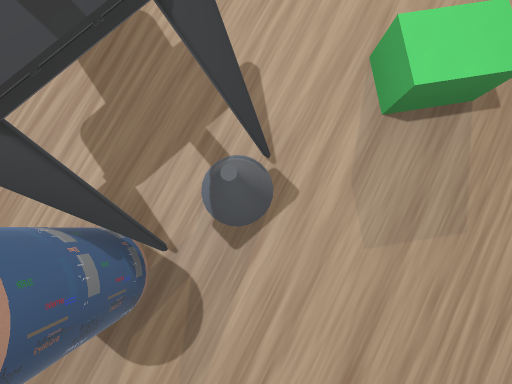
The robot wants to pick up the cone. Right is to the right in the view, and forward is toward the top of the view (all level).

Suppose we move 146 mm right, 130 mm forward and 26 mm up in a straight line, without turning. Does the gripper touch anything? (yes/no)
yes
